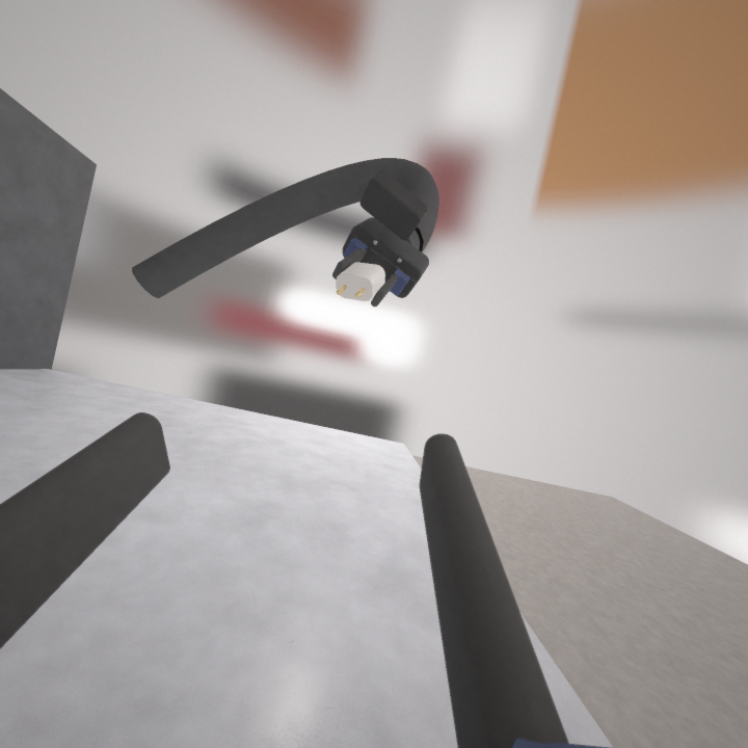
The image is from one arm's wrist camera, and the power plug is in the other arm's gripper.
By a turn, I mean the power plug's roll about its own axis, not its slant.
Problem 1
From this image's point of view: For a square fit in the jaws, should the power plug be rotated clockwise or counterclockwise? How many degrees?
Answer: Clockwise, 29°

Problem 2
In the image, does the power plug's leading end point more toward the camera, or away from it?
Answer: Toward

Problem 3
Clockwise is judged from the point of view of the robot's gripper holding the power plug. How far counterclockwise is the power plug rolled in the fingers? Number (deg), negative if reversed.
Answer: -29

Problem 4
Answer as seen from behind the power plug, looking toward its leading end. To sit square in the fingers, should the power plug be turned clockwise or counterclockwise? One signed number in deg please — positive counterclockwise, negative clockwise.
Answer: 29

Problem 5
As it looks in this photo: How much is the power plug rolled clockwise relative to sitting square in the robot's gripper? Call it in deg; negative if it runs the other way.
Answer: -29
